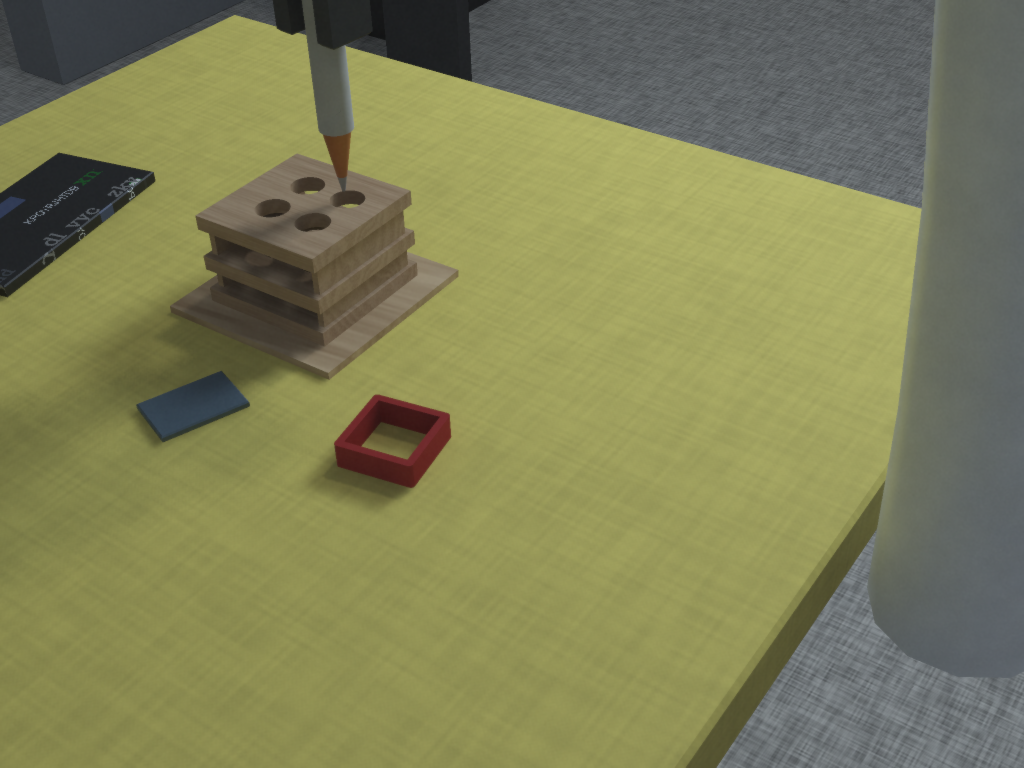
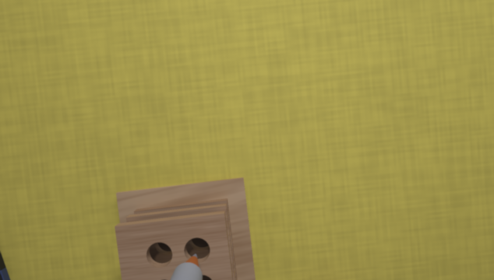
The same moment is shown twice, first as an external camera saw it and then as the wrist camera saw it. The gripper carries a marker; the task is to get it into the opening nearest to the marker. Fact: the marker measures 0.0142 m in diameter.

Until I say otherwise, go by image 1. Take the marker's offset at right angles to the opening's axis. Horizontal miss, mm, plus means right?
-1 mm

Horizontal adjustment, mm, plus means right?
1 mm

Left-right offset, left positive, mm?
1 mm
